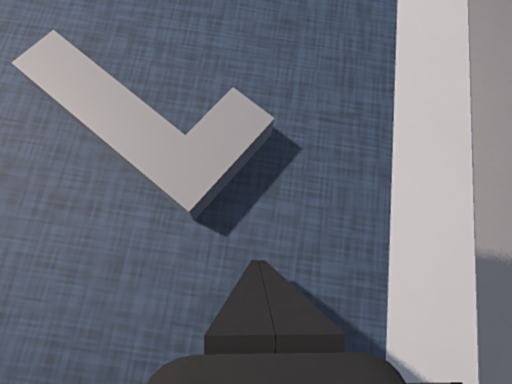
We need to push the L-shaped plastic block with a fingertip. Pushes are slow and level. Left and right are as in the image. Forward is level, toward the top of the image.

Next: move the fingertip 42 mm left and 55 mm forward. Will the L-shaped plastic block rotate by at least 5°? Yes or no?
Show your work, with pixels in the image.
The push goes from (257, 273) to (176, 163).
In the image, it goes mostly up.
The center of mass is at (147, 126).
The push's line passes through the center of mass.
Pushing up, through the center of mass, slides it with almost no turn.
Answer: No

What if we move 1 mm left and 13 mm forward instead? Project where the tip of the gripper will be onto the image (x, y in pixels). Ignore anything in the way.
(256, 246)

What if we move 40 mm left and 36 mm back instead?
(165, 358)
